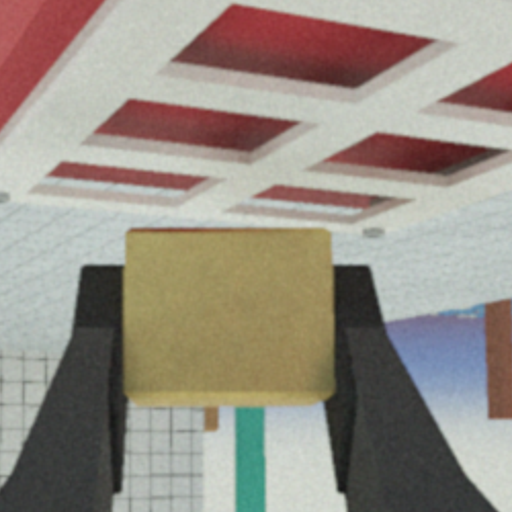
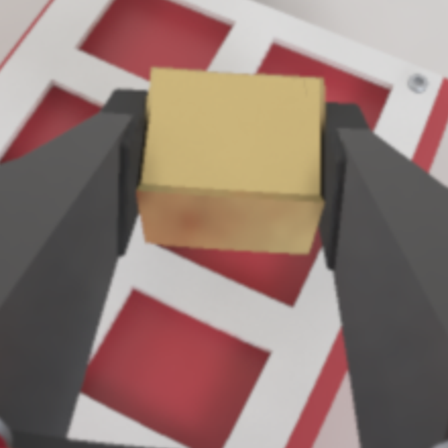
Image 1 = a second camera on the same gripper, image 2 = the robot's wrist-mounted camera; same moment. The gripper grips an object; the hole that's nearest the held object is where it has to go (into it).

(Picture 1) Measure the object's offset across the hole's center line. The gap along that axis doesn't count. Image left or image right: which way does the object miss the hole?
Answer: Image right
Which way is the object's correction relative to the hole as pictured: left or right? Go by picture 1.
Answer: Left
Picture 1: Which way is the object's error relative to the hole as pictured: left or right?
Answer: Right
